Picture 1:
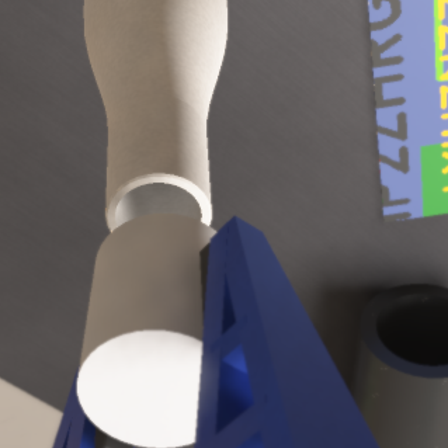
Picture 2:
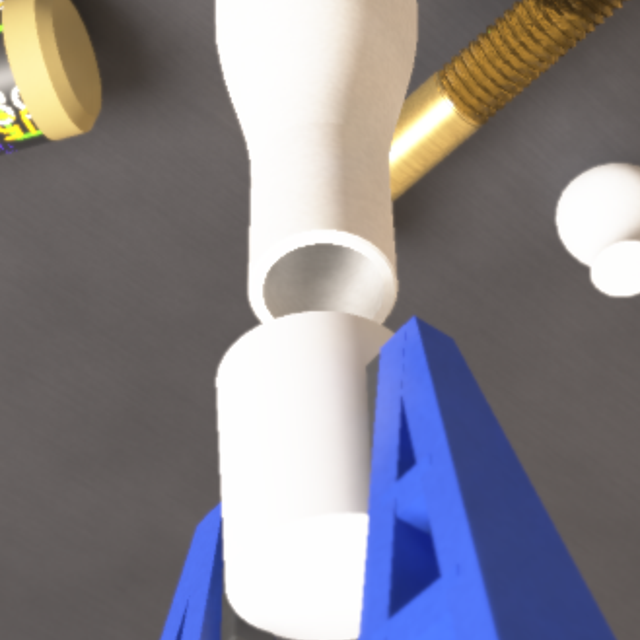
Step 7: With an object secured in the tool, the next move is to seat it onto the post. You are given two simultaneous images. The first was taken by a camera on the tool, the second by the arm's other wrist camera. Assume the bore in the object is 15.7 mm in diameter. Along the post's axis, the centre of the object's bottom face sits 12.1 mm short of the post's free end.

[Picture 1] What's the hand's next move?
Tilt the object's rear end 3 degrees right and 6 degrees to the far side, pivoting on its leading end. Move the object 0.9 mm left and 0.8 mm to the far side. Then slide it straight on.
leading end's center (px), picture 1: (166, 270)
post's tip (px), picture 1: (158, 216)
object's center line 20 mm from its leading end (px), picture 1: (158, 370)
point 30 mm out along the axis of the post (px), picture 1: (160, 373)
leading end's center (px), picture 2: (315, 378)
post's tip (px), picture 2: (323, 291)
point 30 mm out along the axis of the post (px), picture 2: (328, 508)
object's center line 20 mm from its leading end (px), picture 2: (332, 545)
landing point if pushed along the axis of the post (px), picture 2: (314, 298)
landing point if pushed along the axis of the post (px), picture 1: (164, 212)

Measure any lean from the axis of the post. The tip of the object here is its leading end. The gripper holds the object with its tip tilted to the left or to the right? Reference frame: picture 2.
The tip is tilted to the left.

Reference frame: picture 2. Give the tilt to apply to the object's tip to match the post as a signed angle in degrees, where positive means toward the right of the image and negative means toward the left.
+3°

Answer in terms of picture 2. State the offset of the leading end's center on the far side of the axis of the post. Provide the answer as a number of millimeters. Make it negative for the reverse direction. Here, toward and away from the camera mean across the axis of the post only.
0.8

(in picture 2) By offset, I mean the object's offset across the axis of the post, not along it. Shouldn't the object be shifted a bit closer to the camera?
Yes
